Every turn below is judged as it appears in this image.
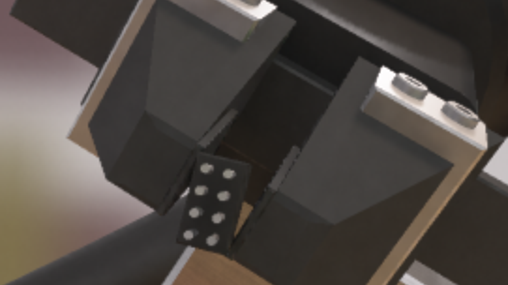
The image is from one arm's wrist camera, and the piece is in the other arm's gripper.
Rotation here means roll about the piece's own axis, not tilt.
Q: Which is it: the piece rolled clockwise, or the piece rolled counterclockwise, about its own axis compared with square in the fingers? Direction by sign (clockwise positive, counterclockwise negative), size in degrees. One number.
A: -18
